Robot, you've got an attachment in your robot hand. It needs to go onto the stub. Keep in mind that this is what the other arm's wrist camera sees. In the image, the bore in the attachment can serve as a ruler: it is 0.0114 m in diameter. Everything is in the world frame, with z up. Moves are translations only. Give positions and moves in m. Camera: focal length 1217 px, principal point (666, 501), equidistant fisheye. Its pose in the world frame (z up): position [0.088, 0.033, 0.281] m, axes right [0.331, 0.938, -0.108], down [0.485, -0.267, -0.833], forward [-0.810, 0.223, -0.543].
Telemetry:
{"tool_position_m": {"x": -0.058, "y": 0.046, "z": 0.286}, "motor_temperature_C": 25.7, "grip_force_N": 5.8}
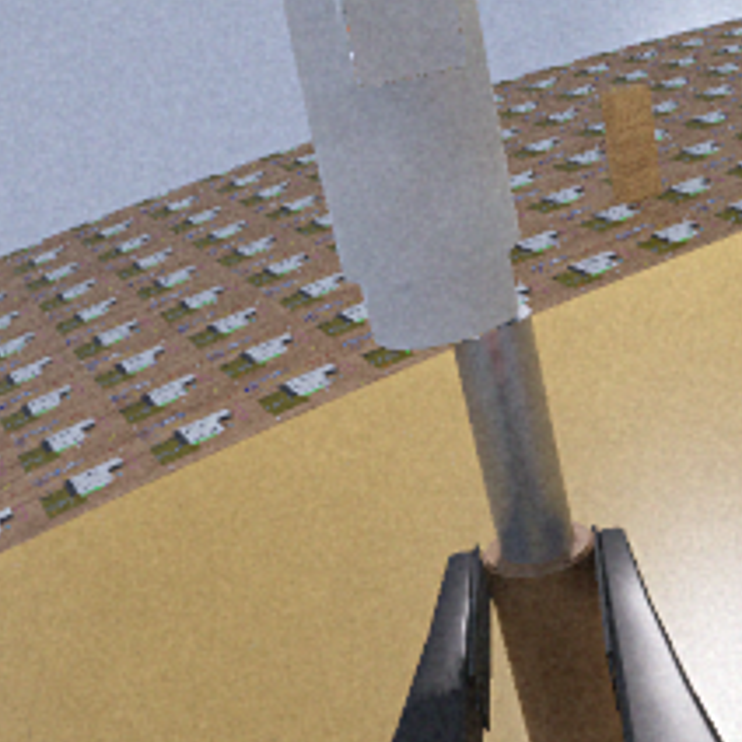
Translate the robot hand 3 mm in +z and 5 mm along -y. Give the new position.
{"x": -0.058, "y": 0.041, "z": 0.289}

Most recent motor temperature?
25.7 C
